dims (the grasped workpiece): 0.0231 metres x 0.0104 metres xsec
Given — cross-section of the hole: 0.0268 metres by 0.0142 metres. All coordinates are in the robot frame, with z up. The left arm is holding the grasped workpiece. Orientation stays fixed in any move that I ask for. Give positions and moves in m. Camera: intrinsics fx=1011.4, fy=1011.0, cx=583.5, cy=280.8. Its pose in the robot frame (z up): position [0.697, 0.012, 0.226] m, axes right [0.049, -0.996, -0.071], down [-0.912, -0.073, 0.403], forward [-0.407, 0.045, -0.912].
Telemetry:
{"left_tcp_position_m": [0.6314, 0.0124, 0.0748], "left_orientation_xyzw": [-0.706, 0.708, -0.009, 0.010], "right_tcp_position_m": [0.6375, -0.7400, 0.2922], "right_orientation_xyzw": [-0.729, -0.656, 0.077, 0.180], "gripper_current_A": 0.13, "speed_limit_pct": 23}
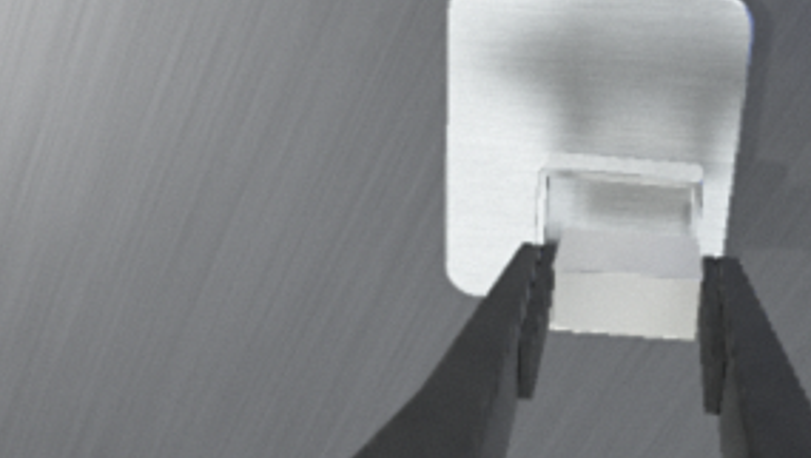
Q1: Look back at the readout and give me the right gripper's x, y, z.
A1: [0.6375, -0.7400, 0.2922]
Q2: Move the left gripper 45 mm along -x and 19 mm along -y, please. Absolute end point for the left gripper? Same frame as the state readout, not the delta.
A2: [0.5864, -0.0066, 0.0748]
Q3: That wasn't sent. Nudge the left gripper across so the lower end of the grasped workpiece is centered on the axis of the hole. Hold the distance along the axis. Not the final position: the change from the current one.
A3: [0.0032, 0.0027, 0.0000]
